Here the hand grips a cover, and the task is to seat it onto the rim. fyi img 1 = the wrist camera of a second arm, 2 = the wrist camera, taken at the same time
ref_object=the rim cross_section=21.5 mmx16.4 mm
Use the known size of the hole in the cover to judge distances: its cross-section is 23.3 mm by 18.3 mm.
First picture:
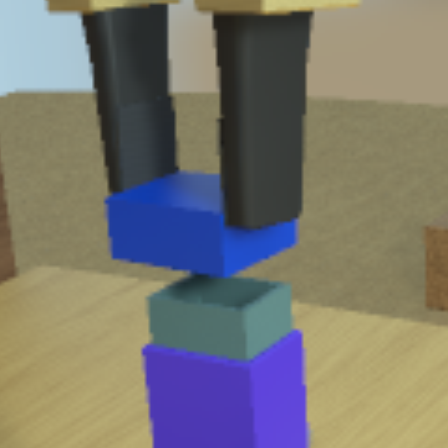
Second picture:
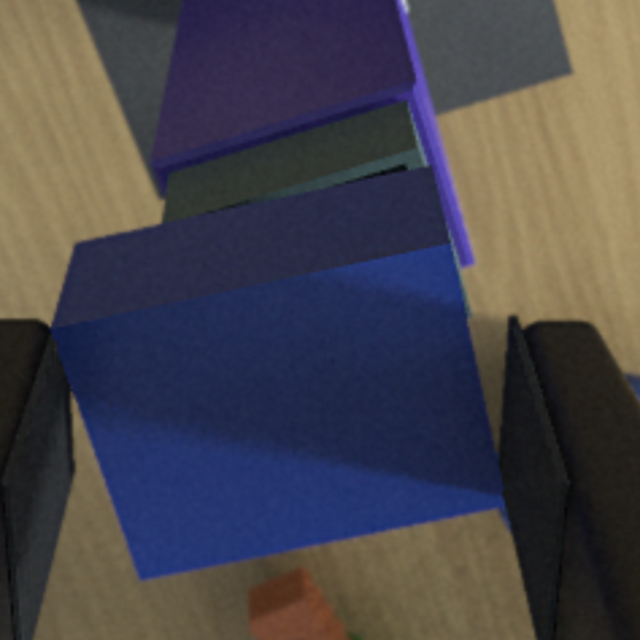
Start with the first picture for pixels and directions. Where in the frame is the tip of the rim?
(218, 290)
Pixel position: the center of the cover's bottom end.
(204, 252)
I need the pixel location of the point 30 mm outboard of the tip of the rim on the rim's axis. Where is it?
(205, 133)
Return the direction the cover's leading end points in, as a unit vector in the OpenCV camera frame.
[0.07, 0.89, 0.46]
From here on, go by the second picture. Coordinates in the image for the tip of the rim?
(319, 272)
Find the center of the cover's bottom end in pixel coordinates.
(286, 325)
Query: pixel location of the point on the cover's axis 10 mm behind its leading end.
(287, 403)
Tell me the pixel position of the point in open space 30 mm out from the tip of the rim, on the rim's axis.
(334, 523)
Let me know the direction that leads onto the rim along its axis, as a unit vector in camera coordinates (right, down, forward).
[-0.04, -0.38, 0.92]
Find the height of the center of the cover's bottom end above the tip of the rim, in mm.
7
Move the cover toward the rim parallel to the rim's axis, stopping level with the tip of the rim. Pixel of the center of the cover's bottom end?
(285, 278)
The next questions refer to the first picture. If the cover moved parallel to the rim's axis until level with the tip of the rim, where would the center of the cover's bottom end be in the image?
(207, 287)
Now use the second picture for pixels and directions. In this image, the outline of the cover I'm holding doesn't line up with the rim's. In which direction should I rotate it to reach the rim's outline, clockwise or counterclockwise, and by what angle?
Counterclockwise, 5°.
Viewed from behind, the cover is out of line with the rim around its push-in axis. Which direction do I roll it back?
Counterclockwise
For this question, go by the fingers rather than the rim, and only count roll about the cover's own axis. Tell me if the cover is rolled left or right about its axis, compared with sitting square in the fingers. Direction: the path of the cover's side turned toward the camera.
Left
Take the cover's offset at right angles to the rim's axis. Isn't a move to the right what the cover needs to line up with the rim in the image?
Yes
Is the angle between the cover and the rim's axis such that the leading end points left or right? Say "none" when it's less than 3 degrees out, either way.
none
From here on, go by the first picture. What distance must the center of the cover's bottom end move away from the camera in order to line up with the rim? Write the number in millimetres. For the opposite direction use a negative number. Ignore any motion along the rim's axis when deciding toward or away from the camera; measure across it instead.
-2
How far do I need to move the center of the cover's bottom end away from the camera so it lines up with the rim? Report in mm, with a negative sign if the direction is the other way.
-2
